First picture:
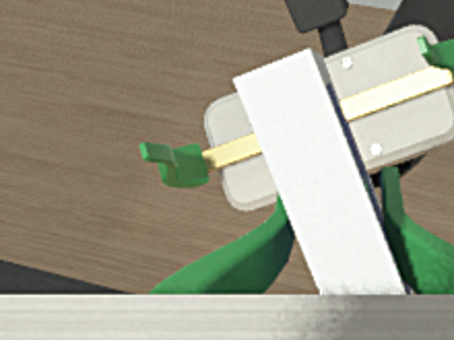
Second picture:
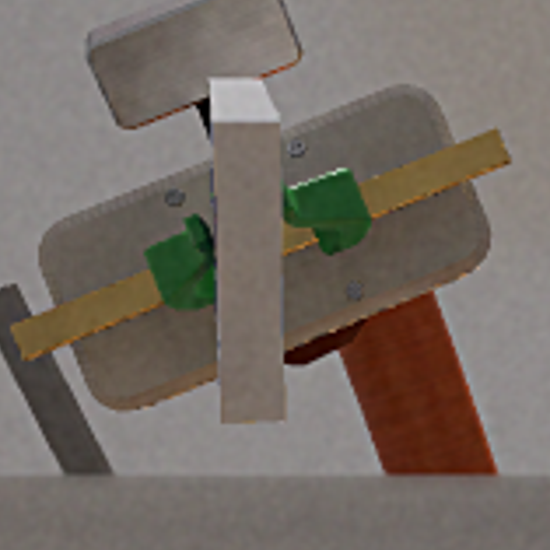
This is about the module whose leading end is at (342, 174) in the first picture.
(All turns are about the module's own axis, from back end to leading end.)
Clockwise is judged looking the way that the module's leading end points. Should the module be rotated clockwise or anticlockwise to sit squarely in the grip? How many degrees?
Clockwise, 21 degrees
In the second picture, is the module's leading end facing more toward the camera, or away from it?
Toward
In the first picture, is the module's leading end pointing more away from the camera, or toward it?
Away
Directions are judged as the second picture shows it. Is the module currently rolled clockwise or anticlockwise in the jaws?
Clockwise
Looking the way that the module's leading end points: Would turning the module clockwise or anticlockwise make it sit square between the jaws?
Clockwise
